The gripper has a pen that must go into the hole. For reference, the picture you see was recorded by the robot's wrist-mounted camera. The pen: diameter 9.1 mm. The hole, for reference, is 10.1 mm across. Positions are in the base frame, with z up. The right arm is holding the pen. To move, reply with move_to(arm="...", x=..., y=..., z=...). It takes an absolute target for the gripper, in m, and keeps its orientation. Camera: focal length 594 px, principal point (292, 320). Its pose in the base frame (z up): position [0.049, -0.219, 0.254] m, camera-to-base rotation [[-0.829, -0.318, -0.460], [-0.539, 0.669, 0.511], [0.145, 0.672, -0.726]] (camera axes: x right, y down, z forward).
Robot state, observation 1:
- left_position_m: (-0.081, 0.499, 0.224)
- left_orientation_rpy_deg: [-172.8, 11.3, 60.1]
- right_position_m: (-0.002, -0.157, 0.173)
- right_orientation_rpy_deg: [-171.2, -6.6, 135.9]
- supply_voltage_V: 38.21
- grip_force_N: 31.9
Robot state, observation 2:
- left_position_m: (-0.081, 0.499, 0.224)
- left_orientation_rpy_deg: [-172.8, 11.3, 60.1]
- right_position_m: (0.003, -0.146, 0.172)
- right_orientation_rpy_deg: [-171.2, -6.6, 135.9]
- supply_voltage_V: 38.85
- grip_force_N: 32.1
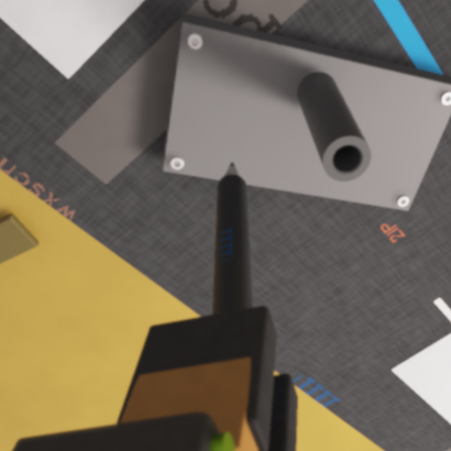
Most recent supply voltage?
38.85 V

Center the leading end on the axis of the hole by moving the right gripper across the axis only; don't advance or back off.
move_to(arm="right", x=-0.031, y=-0.166, z=0.172)

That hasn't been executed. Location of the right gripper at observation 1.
(-0.002, -0.157, 0.173)
